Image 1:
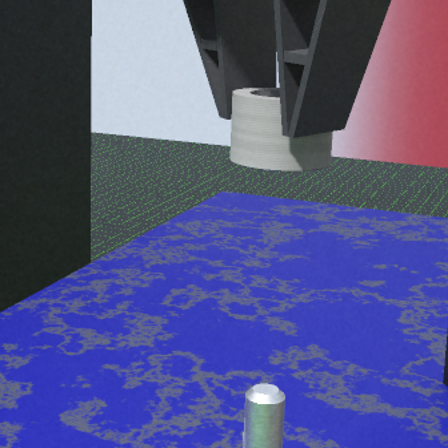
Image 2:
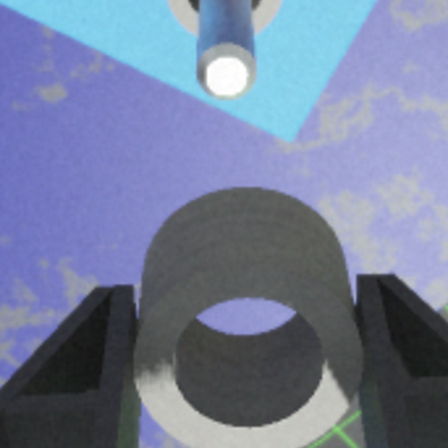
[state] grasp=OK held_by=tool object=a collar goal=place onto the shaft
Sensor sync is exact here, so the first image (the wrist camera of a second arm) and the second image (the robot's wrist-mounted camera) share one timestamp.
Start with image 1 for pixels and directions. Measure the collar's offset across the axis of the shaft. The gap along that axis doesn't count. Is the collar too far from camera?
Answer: No

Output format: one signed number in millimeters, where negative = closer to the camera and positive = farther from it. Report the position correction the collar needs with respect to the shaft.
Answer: 1.3

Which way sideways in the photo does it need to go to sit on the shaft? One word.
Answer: left
